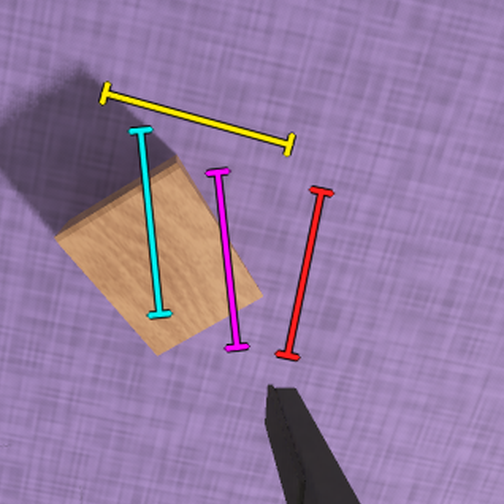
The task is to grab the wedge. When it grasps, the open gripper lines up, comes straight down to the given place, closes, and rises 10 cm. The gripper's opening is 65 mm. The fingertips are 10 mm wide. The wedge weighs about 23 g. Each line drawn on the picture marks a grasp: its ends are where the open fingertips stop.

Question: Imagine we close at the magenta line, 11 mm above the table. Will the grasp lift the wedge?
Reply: No
